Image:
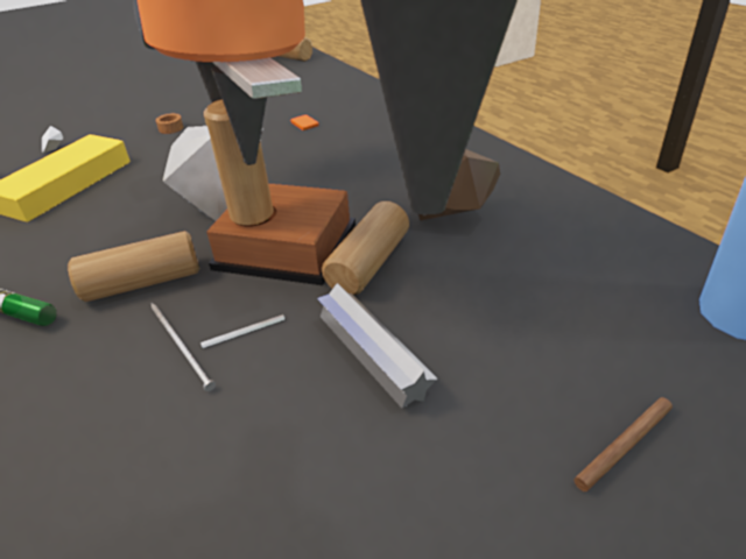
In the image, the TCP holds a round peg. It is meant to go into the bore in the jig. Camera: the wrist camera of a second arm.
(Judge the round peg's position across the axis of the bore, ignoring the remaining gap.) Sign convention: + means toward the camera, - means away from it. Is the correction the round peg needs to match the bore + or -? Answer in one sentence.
The correction is -.
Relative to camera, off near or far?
Near
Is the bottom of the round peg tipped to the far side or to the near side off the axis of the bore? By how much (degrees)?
far side, 1°
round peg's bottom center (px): (252, 215)
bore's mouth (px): (254, 214)
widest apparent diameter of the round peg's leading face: 37 px
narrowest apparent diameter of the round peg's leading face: 19 px
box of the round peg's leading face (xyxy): [233, 205, 270, 225]
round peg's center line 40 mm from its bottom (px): (238, 152)
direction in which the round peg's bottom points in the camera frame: [0.05, 0.77, 0.63]
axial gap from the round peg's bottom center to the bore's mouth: 2 mm
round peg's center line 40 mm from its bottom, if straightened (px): (238, 152)
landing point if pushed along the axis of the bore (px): (252, 217)
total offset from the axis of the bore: 4 mm
